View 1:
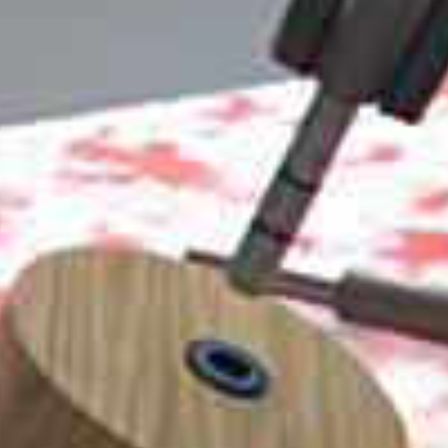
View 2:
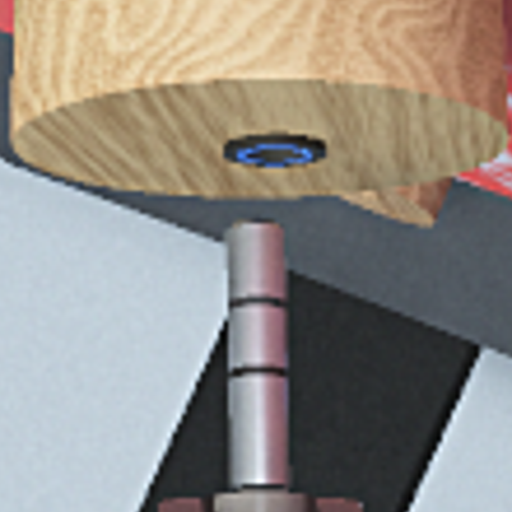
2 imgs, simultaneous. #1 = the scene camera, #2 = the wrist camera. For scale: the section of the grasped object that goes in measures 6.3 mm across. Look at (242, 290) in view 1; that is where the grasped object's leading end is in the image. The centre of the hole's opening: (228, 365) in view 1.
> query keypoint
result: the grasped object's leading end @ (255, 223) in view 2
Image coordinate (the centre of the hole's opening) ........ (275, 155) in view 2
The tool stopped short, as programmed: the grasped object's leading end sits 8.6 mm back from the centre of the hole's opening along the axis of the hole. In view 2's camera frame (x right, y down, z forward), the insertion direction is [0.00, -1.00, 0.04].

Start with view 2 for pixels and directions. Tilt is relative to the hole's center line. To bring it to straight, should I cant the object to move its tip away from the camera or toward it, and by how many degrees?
Tip toward the camera, 6°

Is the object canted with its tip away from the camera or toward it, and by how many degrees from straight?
Tip away from the camera, 6°

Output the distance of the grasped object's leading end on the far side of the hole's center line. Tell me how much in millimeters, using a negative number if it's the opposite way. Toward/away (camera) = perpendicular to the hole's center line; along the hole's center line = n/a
-4.0

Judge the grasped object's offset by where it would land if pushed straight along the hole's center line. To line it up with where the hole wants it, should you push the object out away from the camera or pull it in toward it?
Push out

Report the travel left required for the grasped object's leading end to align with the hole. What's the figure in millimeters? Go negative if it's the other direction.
-2.3

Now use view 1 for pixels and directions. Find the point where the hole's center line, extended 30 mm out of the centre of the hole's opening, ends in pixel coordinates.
(326, 170)

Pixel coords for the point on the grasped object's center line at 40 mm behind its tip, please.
(378, 19)

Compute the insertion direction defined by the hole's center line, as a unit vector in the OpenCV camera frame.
[-0.44, 0.85, 0.29]

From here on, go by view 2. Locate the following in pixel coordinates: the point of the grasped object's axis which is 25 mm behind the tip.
(259, 450)

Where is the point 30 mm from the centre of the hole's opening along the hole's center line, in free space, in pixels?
(278, 421)

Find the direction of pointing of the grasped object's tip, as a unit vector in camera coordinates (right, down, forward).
[0.00, -0.99, 0.14]

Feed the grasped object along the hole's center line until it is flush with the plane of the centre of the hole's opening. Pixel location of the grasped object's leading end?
(254, 147)

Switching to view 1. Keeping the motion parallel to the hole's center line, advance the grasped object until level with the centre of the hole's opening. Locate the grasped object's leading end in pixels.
(215, 344)
